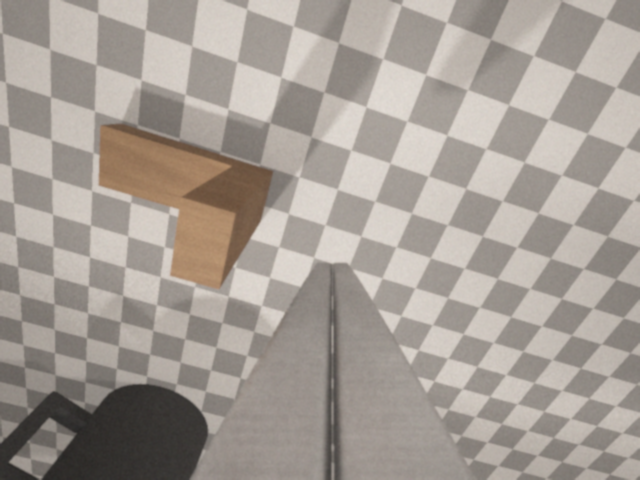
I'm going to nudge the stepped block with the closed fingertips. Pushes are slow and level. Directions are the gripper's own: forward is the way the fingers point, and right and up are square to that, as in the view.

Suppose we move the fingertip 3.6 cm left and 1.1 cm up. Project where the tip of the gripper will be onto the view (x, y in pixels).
(223, 240)

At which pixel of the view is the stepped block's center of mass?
(203, 193)

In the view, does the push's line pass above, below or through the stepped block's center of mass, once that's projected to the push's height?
Through it

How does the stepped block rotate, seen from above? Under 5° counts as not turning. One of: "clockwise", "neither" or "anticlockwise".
neither

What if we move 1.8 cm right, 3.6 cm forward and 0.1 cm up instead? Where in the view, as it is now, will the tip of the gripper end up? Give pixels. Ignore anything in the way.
(372, 228)

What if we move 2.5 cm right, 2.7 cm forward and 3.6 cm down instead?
(387, 311)

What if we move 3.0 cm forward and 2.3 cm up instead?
(332, 183)

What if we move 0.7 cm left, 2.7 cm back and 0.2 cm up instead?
(304, 312)
